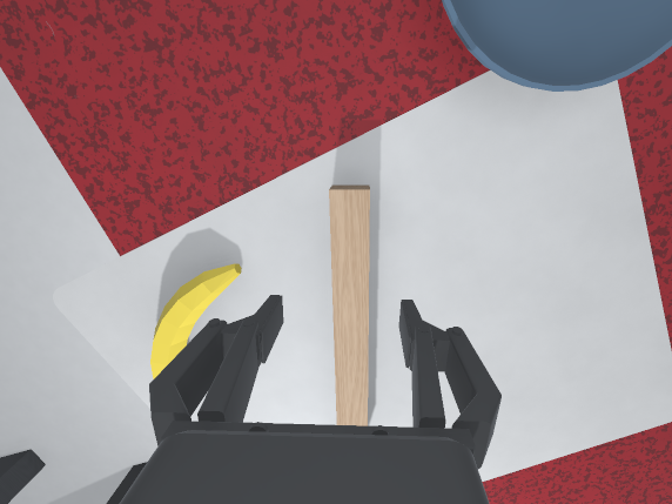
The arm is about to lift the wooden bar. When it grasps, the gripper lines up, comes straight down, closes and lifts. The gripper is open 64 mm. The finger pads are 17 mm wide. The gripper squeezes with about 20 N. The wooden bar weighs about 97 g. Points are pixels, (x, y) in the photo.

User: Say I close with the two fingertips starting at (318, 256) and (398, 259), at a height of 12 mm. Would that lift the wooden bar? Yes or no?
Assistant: Yes
